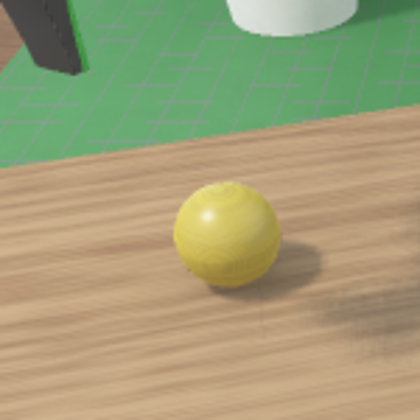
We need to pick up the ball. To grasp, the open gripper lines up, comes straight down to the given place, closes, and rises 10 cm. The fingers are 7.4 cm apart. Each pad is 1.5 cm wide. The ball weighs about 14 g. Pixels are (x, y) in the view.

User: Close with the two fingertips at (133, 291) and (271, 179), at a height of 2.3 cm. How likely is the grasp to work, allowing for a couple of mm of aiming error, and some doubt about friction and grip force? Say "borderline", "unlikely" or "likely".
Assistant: borderline
